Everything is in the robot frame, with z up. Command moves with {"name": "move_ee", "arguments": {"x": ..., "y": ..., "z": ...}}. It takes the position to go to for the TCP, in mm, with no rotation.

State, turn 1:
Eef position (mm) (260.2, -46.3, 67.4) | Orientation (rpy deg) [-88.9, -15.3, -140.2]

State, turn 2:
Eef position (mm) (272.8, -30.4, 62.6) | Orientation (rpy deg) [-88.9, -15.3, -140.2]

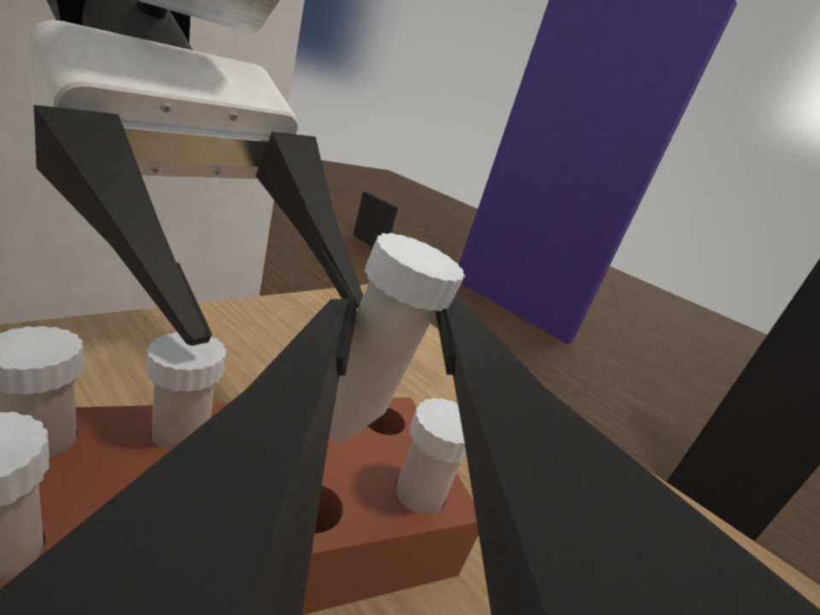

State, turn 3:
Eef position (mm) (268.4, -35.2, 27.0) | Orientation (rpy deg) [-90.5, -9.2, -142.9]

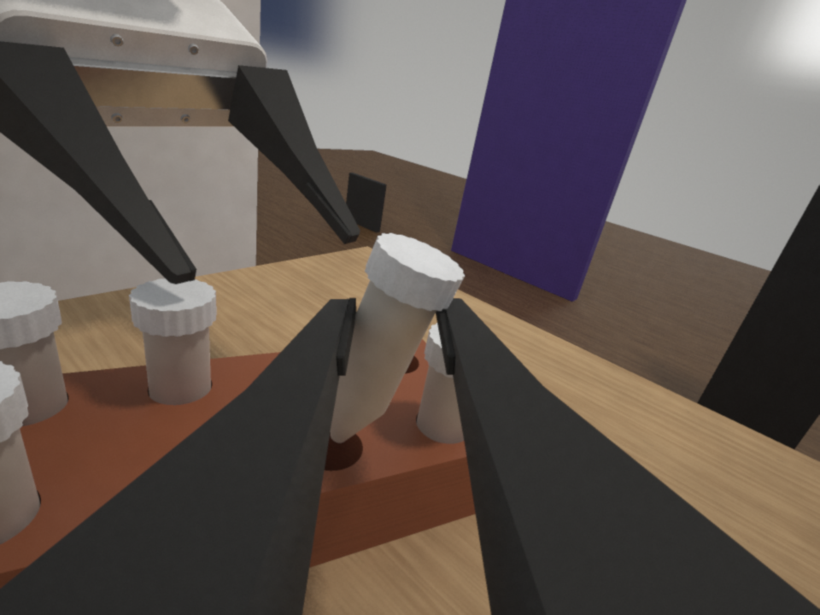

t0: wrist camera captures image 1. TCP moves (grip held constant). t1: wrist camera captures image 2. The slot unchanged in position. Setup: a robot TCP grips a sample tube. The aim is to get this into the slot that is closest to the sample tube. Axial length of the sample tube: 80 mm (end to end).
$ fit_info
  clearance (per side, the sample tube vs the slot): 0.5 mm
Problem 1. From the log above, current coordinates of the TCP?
(268.4, -35.2, 27.0)
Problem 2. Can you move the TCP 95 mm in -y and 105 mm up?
{"name": "move_ee", "arguments": {"x": 268.4, "y": -130.2, "z": 132.0}}
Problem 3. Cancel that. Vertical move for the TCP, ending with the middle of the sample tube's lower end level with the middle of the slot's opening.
{"name": "move_ee", "arguments": {"x": 268.4, "y": -35.2, "z": 20.9}}
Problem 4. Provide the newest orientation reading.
[-90.5, -9.2, -142.9]
